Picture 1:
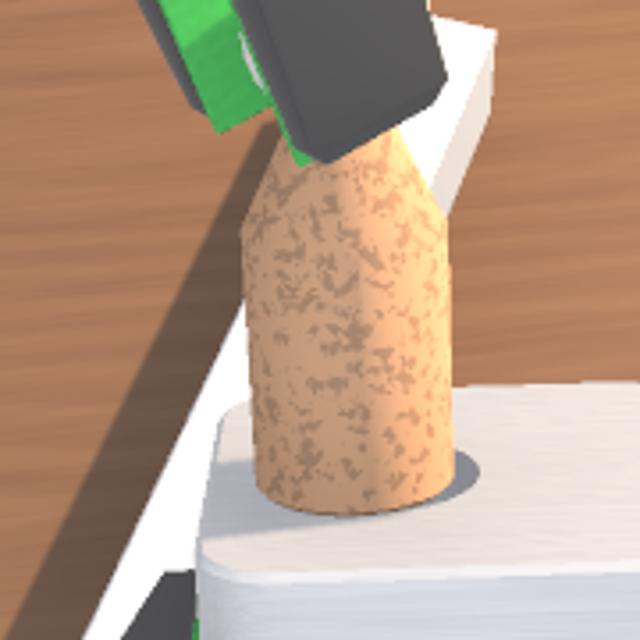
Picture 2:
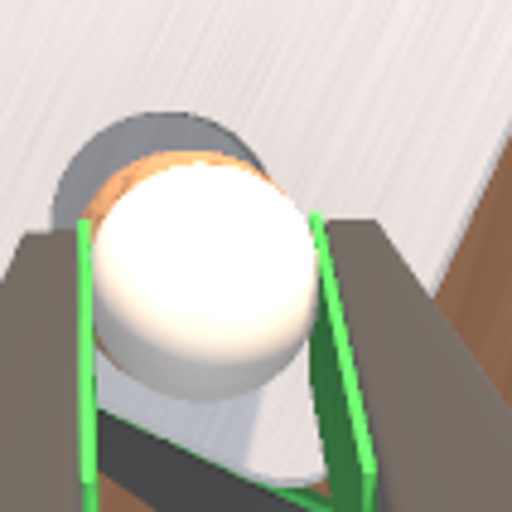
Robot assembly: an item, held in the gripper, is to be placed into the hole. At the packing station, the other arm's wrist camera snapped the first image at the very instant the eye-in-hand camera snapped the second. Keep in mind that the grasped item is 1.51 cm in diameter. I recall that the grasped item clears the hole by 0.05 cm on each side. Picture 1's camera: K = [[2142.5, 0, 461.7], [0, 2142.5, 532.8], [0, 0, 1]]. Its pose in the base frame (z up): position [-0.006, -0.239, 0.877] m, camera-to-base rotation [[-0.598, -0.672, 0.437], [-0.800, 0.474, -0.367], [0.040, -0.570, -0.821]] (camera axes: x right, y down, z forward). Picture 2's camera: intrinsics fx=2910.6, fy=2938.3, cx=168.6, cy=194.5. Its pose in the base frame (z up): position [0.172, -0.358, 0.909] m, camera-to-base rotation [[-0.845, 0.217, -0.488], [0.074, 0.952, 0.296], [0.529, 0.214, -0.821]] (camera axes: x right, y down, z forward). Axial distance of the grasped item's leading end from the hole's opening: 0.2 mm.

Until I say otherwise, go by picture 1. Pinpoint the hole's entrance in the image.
(375, 473)
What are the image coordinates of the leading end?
(354, 481)
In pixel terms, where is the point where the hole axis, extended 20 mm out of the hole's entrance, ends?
(366, 220)
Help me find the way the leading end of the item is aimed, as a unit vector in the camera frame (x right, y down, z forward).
[0.02, 0.92, 0.39]
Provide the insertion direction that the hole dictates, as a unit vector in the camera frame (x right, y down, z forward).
[0.02, 0.92, 0.39]
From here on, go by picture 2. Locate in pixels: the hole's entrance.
(165, 227)
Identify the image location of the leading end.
(180, 261)
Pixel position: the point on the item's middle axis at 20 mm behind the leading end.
(193, 272)
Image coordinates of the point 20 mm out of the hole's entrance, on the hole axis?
(176, 236)
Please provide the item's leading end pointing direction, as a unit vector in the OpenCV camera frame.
[-0.03, -0.01, 1.00]
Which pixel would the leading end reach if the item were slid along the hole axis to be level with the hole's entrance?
(180, 261)
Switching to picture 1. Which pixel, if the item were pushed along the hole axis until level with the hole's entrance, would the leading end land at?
(354, 483)
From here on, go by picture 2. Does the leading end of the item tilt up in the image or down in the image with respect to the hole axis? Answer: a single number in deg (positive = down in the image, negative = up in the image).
0.0
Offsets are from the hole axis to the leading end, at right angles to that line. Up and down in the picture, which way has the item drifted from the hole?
Down
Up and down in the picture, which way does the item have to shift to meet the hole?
Up
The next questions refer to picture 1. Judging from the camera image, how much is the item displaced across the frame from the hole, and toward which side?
1.6 mm toward the left
